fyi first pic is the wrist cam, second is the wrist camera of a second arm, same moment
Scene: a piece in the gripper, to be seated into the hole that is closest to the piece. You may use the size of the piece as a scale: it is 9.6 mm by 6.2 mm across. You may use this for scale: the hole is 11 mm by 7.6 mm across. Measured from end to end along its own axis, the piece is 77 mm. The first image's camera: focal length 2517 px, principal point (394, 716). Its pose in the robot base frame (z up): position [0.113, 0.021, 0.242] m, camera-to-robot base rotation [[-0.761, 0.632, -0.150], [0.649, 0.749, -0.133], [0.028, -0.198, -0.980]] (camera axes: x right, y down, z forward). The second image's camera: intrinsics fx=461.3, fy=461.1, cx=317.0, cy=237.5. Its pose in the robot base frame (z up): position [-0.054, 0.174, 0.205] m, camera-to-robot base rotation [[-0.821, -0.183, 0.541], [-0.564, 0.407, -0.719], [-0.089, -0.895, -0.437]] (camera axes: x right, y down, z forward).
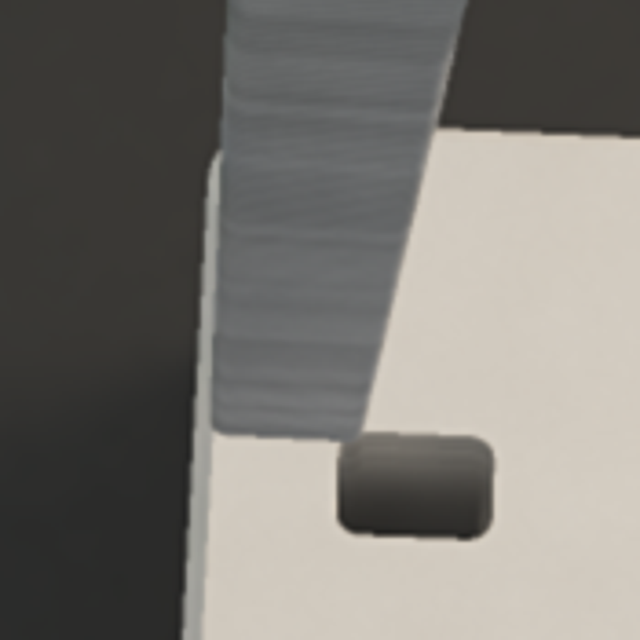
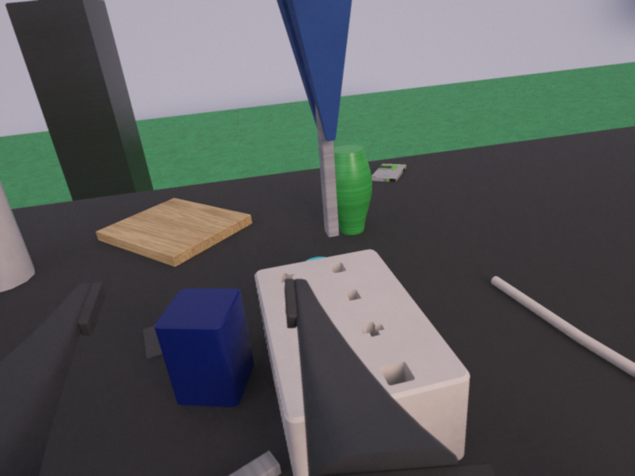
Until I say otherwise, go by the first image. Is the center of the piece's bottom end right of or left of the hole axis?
left
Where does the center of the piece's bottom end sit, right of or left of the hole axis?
left
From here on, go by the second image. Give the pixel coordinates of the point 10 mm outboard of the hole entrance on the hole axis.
(336, 252)
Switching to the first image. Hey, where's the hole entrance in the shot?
(415, 485)
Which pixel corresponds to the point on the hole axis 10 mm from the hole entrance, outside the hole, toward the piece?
(420, 441)
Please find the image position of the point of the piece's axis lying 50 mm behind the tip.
(339, 14)
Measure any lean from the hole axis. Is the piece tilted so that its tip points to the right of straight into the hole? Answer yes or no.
no
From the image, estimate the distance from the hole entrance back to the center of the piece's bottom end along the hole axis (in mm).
18.4 mm
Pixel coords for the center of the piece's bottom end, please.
(288, 391)
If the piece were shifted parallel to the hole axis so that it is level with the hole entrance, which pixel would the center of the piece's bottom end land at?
(291, 477)
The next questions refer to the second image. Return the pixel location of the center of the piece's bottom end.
(331, 232)
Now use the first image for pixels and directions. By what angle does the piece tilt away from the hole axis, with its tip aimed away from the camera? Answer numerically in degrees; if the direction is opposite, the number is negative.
0
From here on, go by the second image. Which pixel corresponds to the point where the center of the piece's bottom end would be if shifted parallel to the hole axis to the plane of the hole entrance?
(334, 260)
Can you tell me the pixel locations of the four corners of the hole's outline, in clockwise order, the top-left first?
(328, 264), (341, 261), (346, 270), (333, 273)
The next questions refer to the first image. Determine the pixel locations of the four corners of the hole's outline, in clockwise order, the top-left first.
(338, 429), (495, 436), (492, 541), (334, 535)
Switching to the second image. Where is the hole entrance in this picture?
(337, 267)
